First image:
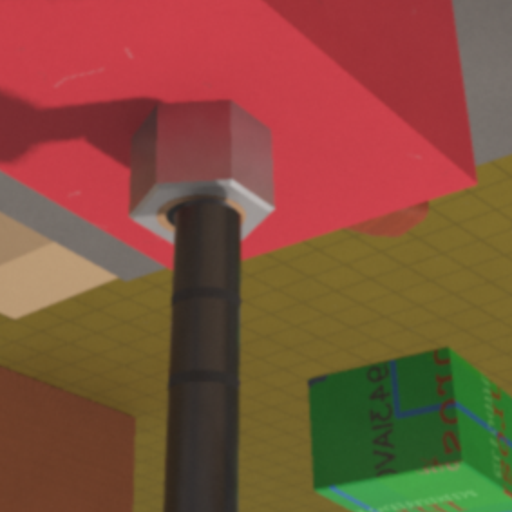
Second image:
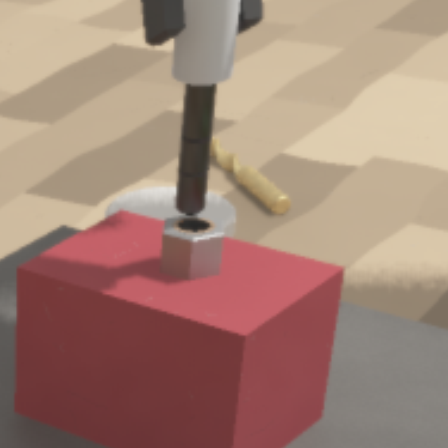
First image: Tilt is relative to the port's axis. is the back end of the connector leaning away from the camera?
yes

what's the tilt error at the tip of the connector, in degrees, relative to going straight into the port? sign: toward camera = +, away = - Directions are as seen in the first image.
+4°

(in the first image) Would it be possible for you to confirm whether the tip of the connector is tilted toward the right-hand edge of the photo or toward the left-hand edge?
It is tilted toward the right-hand edge.

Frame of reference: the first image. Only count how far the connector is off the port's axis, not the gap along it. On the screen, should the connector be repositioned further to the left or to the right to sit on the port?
It should be repositioned further to the left.

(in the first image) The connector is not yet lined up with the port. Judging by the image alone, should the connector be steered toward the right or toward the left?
Toward the left

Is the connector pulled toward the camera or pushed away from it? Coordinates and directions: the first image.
pulled
